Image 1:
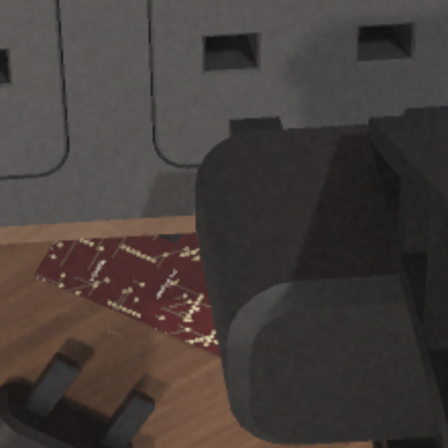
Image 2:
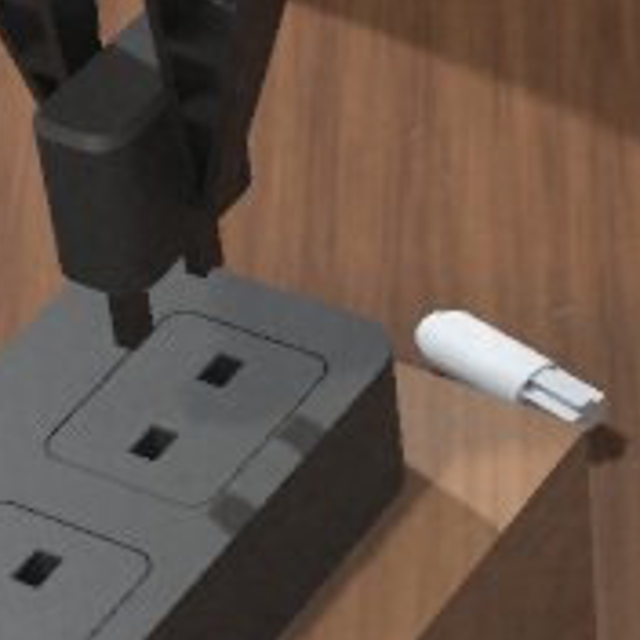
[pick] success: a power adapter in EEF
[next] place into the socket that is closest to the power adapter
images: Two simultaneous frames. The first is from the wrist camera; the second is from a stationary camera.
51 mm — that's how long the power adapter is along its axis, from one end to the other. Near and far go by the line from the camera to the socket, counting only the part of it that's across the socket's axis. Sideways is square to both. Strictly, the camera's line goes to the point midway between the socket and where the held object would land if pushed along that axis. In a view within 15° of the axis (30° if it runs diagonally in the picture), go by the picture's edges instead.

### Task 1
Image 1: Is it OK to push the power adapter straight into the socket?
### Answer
Yes. It's lined up and straight, so slide it straight in.
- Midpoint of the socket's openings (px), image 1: [308, 48]
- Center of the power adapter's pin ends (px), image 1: [340, 124]
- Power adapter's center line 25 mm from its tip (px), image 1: [385, 226]
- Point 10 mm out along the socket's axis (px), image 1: [321, 77]
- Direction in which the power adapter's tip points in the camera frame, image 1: [-0.01, -0.44, 0.90]
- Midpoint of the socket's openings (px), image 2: [187, 406]
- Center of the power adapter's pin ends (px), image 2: [170, 303]
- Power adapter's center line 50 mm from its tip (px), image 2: [132, 71]
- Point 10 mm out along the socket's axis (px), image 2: [181, 364]
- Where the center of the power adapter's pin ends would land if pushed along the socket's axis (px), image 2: [187, 406]
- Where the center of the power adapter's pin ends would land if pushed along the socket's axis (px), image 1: [307, 49]
